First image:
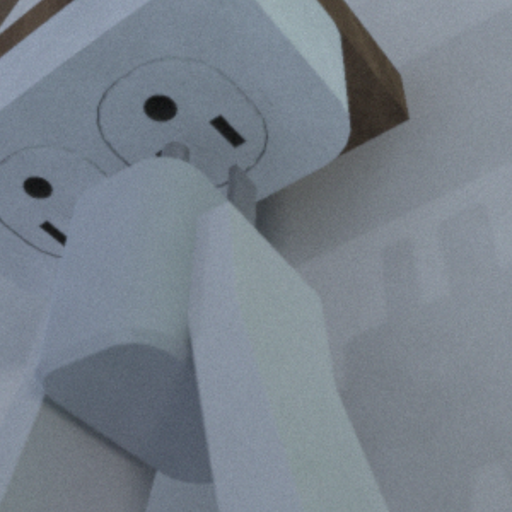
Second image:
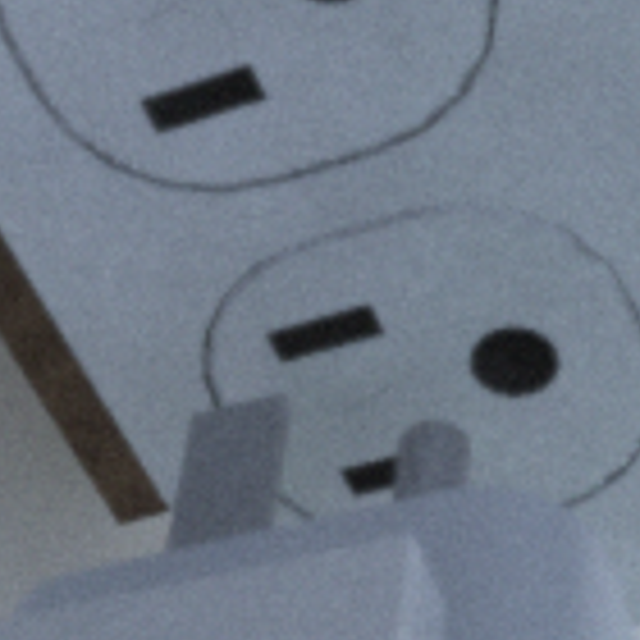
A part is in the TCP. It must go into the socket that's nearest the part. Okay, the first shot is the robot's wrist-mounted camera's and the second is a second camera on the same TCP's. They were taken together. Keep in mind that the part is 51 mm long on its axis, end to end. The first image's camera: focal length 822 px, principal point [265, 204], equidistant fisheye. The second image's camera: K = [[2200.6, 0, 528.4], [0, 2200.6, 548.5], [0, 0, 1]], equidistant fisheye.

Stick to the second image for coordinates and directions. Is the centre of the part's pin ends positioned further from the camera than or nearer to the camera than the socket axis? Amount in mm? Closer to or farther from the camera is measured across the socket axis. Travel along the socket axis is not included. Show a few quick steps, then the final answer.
The second image: tip at [350, 462], socket at [431, 384]
The first image: tip at [196, 172], socket at [181, 129]
Let g be the gap along the axis, d the offset away from the second image's camera, and s the offset to the right in the second image
s ≈ -4.9 mm
In the second image it looks 5.5 mm out along the axis: 0.63 g + 0.77 d + 0.02 s = 5.5
In the first image it looks 6.9 mm out along the axis: 0.63 g - 0.28 d - 0.73 s = 6.9
Solving: g = 6.2 mm, d = 2.2 mm
Final answer: Further, 2.2 mm
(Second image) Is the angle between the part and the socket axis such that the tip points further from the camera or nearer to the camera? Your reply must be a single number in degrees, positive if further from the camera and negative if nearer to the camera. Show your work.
If it were straight, the part would be seen about 41° from end-on
It's seen about 41° from end-on
Its rear end leans 41 - 41 = 0°
Final answer: 0
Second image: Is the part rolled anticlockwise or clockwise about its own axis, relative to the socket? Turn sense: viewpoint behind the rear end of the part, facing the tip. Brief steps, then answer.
Across its tip, its midline runs from [234, 488] to [469, 436]
Matched to the socket, that would run from [237, 492] to [467, 431]
So it's rolled about 3° clockwise
Final answer: Clockwise
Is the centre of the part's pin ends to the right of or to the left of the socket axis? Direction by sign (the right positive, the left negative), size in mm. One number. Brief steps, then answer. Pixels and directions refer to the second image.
Tip at [350, 462], socket at [431, 384]
Gap along the axis ≈ 6.3 mm
Pushed straight in, it lands at [357, 401]
Its miss has a component of 72.5 px to the left
Scale that way ≈ 14.87 px/mm
Offset = 72.5 / 14.87 = 4.9 mm
Final answer: -4.9
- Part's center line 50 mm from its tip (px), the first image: [169, 418]
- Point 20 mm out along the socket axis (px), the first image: [170, 207]
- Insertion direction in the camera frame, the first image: [0.02, -0.69, 0.73]
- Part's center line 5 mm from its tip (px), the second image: [344, 514]
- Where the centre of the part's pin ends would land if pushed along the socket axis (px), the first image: [199, 149]
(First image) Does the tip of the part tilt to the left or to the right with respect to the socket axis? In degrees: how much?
0°
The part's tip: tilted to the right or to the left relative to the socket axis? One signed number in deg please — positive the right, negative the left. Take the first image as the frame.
0
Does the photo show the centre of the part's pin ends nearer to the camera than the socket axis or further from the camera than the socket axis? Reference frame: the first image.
Further
